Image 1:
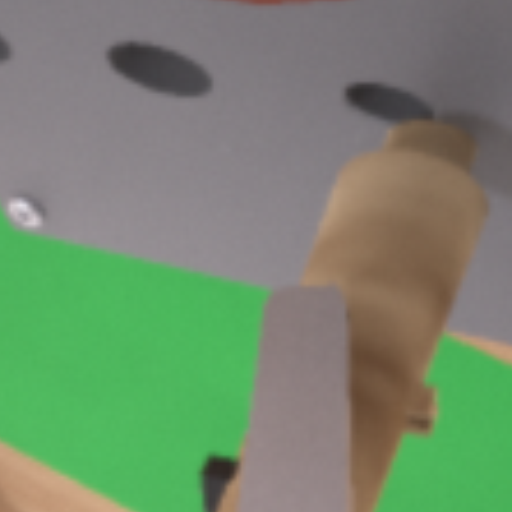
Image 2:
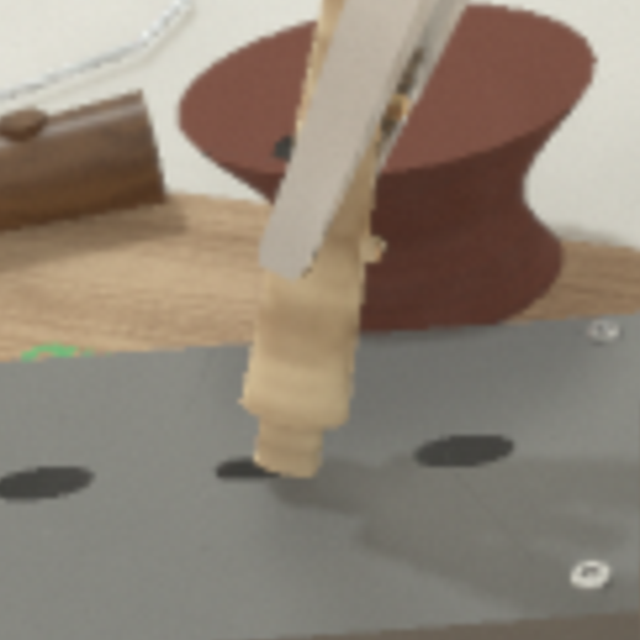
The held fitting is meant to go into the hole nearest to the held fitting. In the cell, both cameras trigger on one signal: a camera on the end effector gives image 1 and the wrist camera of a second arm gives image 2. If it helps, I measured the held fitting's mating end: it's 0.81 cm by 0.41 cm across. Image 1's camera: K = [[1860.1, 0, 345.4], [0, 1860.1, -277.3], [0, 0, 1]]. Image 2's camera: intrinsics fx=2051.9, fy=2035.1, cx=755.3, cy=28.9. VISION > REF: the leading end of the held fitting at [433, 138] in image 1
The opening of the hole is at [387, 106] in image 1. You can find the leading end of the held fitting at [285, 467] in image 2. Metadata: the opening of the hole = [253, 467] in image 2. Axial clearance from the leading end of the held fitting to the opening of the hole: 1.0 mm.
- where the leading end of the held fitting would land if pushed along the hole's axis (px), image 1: [438, 130]
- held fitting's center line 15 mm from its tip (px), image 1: [390, 255]
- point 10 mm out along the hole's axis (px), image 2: [240, 399]
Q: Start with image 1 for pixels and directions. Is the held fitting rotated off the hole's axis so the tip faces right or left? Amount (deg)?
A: 6° left
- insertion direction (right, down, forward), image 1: [0.45, -0.60, 0.66]
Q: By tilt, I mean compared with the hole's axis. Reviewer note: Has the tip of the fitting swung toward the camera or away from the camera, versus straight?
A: The tip has swung 17° away from the camera.
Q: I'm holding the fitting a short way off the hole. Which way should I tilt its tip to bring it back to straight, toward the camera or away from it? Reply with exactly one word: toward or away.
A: toward
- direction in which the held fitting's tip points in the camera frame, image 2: [-0.19, 0.96, 0.20]
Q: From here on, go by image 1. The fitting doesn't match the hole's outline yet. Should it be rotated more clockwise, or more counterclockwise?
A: It should be rotated more counterclockwise.
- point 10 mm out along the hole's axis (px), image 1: [336, 193]
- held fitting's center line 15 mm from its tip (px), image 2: [303, 354]
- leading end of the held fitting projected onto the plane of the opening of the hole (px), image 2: [287, 474]
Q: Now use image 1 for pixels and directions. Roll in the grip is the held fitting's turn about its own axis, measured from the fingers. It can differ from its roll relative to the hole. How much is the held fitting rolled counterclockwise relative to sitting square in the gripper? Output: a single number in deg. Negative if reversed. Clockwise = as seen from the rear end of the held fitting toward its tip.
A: 0
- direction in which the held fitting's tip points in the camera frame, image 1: [0.27, -0.43, 0.86]
